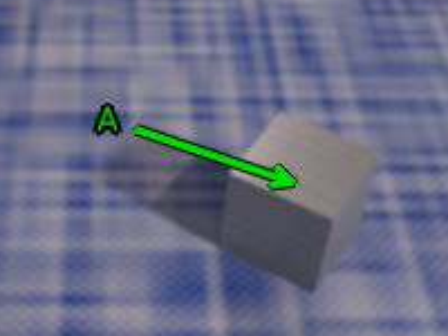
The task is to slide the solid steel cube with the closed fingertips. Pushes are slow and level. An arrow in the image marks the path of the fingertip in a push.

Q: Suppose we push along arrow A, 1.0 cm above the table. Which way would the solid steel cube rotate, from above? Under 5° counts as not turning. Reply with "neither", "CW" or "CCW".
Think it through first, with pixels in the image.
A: The push goes from (137, 130) to (291, 182).
In the image, it goes mostly right.
The center of mass is at (296, 202). Projected to the push's height, it's at (295, 206).
The push's line passes above the center of mass.
Pushing right, above the center of mass, turns it clockwise.
Answer: CW
